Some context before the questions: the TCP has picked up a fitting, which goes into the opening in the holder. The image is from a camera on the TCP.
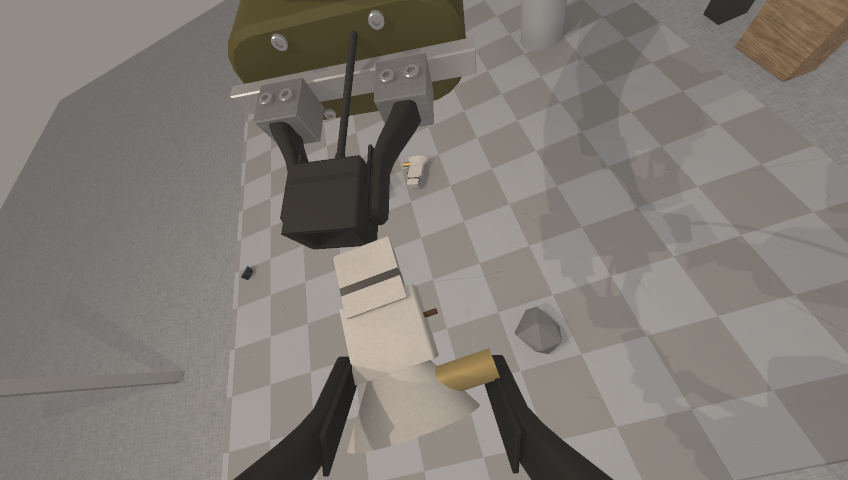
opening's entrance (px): (332, 239)
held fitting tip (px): (367, 251)
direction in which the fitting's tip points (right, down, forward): [-0.31, -0.89, 0.34]
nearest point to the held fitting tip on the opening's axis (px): (330, 253)
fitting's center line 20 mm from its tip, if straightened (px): (362, 323)
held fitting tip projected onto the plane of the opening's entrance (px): (368, 236)
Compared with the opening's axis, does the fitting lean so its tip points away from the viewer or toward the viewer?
away
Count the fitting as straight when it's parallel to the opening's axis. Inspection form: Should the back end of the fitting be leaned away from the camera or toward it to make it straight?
The back end should be leaned 8° away from the camera.
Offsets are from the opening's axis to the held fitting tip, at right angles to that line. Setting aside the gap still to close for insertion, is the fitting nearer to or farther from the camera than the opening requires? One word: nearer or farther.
nearer
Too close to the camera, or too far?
Too close.
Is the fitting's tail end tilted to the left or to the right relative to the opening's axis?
right
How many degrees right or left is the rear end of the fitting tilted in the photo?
16° right.
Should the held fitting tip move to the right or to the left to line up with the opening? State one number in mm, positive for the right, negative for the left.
-10.2
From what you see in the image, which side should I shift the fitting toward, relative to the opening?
The left
